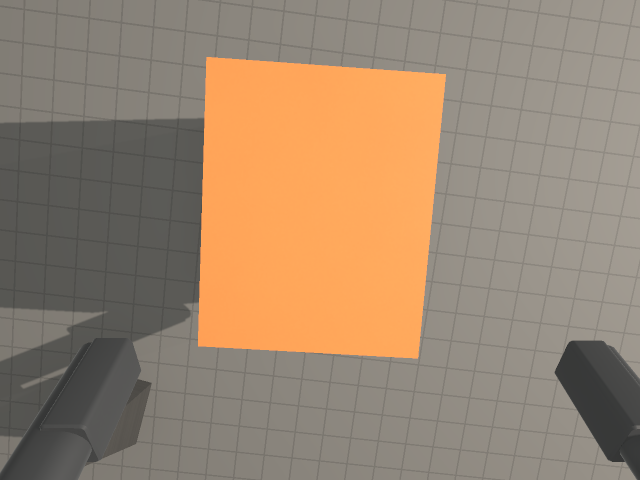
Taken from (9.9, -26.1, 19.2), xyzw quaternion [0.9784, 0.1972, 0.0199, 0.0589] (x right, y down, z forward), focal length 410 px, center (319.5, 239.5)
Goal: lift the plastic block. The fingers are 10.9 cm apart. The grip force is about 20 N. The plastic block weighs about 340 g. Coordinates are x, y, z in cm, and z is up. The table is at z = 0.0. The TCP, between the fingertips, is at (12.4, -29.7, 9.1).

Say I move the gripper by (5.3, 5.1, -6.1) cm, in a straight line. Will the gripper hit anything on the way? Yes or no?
Yes

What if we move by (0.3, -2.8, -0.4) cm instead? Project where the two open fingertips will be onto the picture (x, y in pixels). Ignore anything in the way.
(120, 445) and (516, 446)

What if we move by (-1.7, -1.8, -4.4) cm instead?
(128, 334) and (426, 335)

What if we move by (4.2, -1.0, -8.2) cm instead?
(291, 336) and (524, 337)

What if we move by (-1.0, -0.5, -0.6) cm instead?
(107, 350) and (506, 352)

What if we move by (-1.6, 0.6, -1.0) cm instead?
(104, 298) and (497, 300)

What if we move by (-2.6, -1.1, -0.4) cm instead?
(36, 350) and (448, 352)
